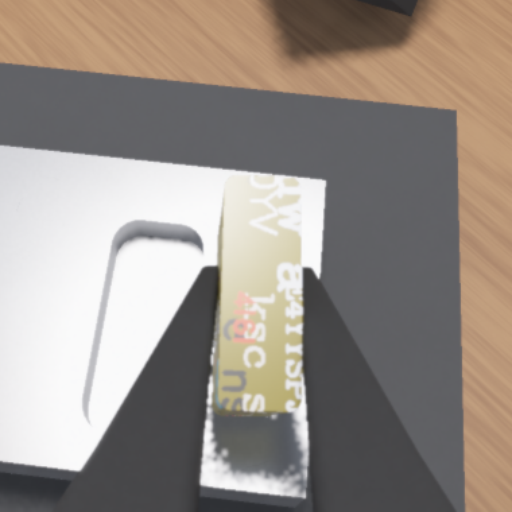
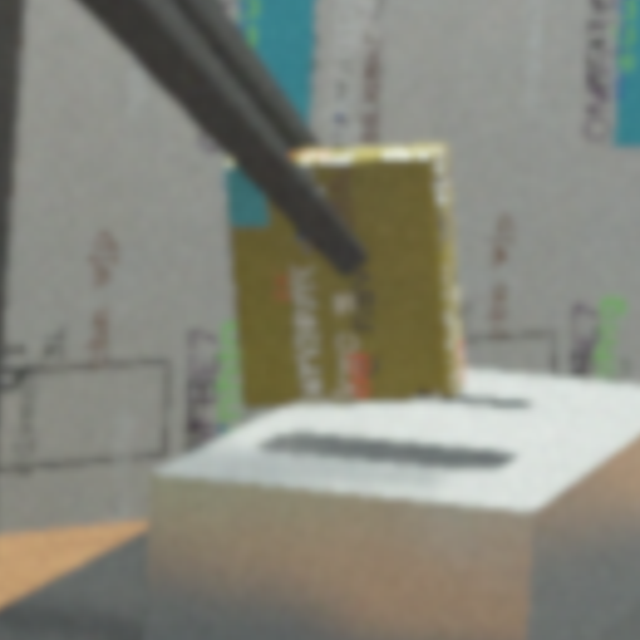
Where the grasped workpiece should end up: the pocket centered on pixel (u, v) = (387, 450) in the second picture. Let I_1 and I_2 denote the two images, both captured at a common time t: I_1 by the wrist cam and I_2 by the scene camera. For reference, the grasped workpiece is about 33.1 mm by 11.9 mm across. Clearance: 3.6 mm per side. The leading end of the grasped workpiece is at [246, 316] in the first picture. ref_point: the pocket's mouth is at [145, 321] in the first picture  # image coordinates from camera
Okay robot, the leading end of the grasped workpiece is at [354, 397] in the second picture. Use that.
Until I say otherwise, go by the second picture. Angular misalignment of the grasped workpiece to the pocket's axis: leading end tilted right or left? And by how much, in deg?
Right, 6.9°
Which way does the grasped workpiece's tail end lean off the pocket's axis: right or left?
Left
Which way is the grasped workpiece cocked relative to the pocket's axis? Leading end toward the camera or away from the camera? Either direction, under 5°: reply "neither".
neither
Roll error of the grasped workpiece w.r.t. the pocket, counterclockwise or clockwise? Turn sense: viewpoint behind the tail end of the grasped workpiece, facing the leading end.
Counterclockwise
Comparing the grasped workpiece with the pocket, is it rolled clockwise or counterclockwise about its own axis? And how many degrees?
Counterclockwise, 5.2°
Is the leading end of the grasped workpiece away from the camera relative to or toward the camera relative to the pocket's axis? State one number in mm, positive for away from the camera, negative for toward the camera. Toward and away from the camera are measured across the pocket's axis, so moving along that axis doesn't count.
-18.9
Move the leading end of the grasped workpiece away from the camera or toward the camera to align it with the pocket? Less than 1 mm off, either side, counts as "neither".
Away
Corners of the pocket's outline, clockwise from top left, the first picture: [116, 216], [207, 226], [179, 441], [75, 429]
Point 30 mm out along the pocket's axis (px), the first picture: [132, 280]
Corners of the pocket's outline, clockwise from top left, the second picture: [245, 449], [285, 429], [526, 452], [493, 473]
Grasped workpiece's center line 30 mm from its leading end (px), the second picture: [339, 203]
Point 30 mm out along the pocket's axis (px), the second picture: [396, 264]
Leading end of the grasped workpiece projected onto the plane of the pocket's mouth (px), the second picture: [351, 473]
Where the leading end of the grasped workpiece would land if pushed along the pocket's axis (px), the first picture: [245, 331]
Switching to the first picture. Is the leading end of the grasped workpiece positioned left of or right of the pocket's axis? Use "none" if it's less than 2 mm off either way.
Right
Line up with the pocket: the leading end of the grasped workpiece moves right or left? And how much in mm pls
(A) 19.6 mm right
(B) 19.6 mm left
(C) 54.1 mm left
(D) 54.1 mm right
B
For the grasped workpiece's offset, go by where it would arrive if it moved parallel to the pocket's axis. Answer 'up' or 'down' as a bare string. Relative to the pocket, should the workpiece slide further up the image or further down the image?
up
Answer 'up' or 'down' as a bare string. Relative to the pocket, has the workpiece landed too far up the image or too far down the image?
down
